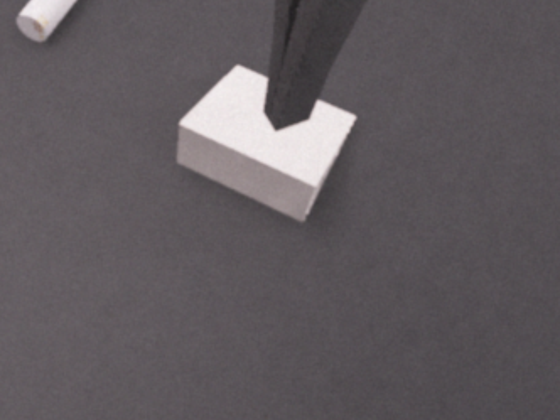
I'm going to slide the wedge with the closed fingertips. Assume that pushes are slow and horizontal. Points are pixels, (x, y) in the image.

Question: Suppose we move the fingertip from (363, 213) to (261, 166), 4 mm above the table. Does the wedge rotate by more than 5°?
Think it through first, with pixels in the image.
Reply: In the image, it goes mostly left.
The center of mass is at (262, 141). Projected to the push's height, it's at (261, 148).
The push's line passes below the center of mass.
Pushing left, below the center of mass, turns it clockwise.
Answer: Yes
